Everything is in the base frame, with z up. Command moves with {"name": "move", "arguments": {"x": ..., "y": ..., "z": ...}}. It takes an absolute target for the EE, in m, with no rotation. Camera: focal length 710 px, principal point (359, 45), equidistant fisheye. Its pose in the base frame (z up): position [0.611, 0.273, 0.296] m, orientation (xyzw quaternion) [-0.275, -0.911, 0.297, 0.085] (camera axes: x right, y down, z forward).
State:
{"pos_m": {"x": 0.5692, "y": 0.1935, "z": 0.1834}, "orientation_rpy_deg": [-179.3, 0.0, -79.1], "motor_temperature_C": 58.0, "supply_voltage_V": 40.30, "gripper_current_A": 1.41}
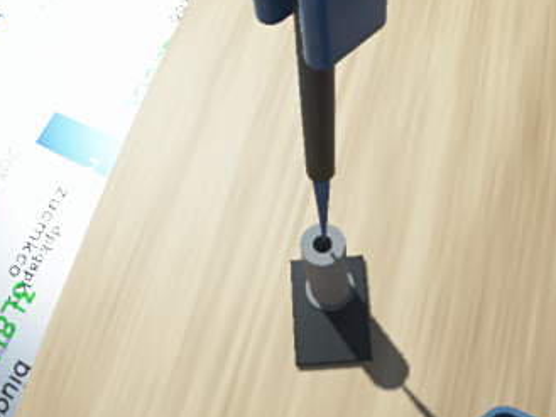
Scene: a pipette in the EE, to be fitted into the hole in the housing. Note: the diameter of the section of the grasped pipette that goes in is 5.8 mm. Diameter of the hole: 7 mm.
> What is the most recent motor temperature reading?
58.0 C
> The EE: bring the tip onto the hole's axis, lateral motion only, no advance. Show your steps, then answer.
Now at {"x": 0.5692, "y": 0.1935, "z": 0.1834}
Move by {"x": 0.0006, "y": -0.0008, "z": 0.0000}
x: 0.5692 + 0.0006 = 0.5698
y: 0.1935 - 0.0008 = 0.1927
z: 0.1834 + 0.0000 = 0.1834
=> {"name": "move", "arguments": {"x": 0.5698, "y": 0.1927, "z": 0.1834}}
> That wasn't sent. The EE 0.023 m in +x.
{"name": "move", "arguments": {"x": 0.5922, "y": 0.1935, "z": 0.1834}}
